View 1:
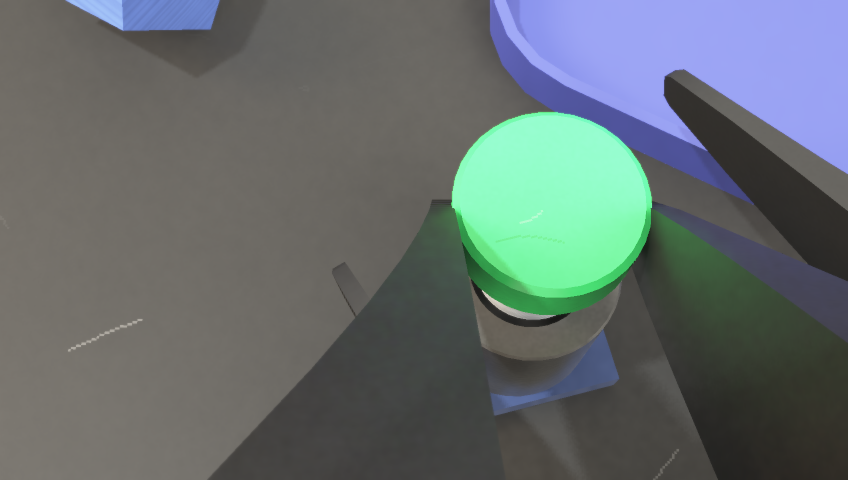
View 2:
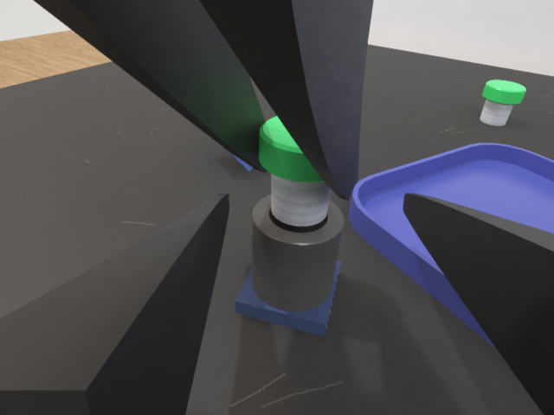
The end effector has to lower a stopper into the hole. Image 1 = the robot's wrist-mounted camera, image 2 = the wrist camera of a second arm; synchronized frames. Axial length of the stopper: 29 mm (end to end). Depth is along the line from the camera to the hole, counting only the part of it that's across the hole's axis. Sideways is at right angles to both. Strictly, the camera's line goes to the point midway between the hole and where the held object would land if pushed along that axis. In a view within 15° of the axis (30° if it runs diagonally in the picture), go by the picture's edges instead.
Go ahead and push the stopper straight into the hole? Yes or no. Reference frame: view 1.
Yes. It's lined up and straight, so push it straight in.
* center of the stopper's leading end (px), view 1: (531, 264)
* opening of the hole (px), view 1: (529, 269)
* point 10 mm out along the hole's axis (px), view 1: (536, 249)
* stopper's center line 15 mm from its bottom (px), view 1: (541, 233)
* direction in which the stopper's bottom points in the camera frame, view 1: [0.00, 0.34, 0.94]
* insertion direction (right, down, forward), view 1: [-0.01, 0.34, 0.94]
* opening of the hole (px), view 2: (298, 214)
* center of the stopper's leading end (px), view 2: (299, 209)
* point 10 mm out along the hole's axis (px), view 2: (300, 189)
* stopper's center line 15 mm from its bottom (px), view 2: (302, 170)
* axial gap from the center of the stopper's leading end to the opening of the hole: 2 mm
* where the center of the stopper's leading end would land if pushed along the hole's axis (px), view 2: (298, 214)
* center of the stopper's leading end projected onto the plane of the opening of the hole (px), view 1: (529, 268)
